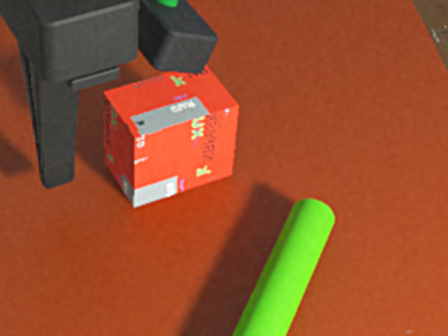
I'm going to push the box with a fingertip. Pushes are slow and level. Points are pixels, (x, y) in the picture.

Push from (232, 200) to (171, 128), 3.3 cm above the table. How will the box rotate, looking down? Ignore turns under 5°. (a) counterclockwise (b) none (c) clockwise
b
